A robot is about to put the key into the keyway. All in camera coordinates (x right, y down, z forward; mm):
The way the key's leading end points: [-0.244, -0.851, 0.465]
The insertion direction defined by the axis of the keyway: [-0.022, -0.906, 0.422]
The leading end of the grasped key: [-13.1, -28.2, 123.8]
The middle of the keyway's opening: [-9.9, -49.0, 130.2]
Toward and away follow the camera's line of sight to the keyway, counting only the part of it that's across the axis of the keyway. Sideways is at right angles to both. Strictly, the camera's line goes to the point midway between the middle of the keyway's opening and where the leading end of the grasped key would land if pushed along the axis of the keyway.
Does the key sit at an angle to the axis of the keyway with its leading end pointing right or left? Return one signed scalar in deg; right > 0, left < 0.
-12
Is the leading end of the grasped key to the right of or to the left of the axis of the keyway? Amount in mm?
3.4 mm left
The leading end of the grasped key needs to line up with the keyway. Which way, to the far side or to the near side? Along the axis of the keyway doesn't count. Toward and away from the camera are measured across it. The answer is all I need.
near side
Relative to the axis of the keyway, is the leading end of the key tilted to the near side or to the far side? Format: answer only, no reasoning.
far side
